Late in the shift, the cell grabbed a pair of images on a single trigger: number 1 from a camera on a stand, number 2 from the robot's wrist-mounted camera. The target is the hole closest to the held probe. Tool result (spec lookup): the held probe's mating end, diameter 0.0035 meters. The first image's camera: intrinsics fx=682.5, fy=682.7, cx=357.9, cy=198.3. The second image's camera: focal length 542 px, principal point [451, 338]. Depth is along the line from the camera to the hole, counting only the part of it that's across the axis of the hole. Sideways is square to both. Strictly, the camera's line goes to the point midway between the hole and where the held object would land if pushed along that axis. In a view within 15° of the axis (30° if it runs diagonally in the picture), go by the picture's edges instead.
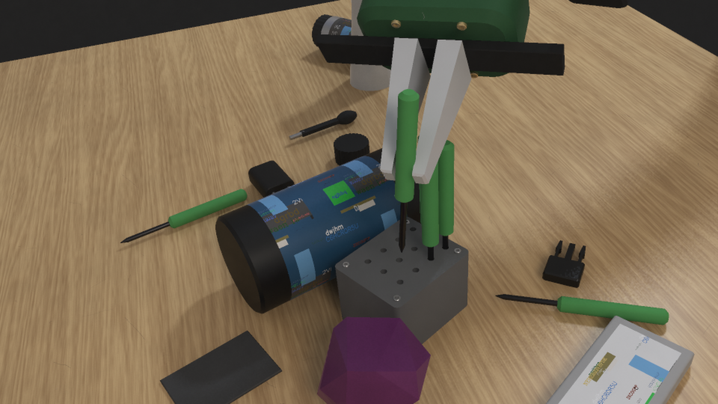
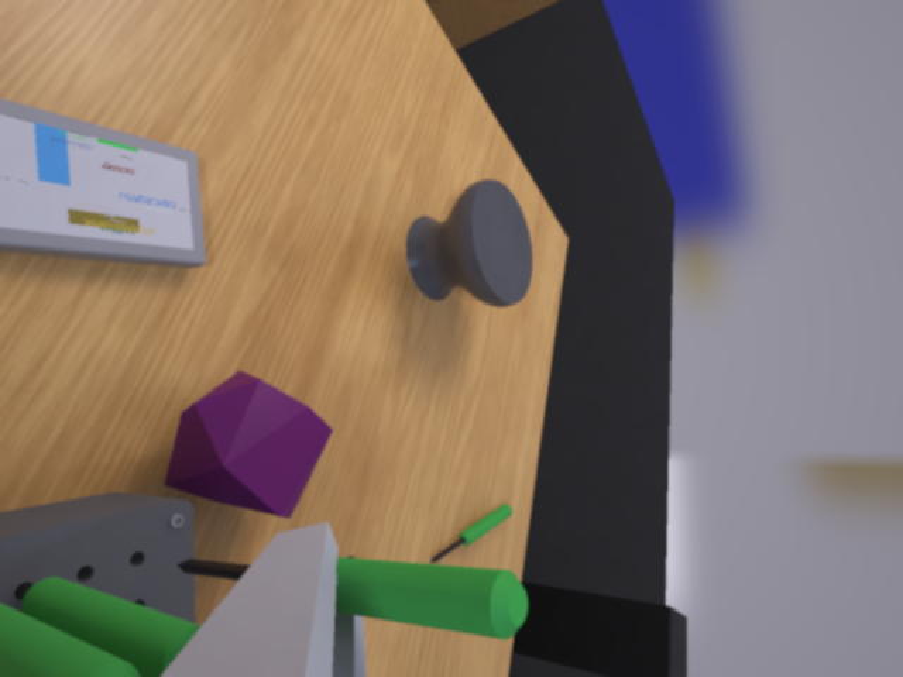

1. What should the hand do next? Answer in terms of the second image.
Swing the held probe's tail end 3 deg down in the image and 3 deg away from the camera, pivoting on its leading end. Move the held probe 1 mm down in the image and 1 mm away from the camera. Then guide it straight in.
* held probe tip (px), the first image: [401, 252]
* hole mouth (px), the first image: [400, 282]
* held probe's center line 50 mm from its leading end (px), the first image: [404, 178]
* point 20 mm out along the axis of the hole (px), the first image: [398, 255]
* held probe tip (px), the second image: [178, 564]
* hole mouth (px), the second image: [137, 558]
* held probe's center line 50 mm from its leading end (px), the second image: [306, 580]
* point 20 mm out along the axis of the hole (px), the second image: [176, 568]
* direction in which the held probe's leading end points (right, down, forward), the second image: [-0.80, 0.18, 0.57]
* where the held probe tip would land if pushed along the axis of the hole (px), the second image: [134, 554]
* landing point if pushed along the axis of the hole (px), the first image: [403, 282]
